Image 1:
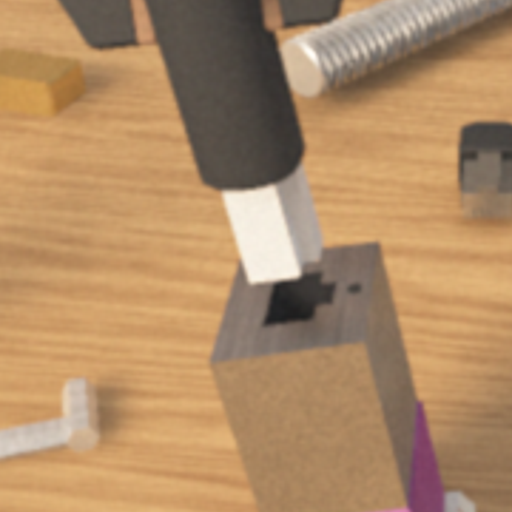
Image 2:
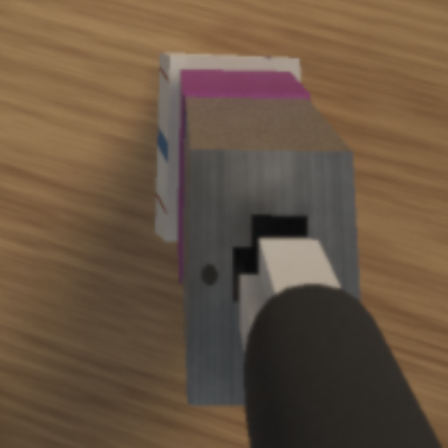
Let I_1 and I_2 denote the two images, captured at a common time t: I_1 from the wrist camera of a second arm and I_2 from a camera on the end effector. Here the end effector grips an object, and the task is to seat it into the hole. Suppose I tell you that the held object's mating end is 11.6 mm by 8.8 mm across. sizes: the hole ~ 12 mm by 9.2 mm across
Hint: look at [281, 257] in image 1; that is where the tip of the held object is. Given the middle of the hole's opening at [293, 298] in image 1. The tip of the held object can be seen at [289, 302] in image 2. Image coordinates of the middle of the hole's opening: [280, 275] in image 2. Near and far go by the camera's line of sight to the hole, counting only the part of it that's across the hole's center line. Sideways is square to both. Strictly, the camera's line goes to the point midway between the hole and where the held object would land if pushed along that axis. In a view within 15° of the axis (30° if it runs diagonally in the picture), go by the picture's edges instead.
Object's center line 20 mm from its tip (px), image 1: [245, 131]
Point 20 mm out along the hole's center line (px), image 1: [258, 177]
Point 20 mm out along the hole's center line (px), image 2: [311, 370]
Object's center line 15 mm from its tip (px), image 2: [315, 381]
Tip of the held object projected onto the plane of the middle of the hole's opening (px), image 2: [280, 273]
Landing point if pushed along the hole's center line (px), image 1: [293, 298]
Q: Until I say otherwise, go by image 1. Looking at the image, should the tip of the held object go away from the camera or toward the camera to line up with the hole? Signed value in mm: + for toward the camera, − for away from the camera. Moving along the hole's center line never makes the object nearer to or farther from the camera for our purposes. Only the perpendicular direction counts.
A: -0.2
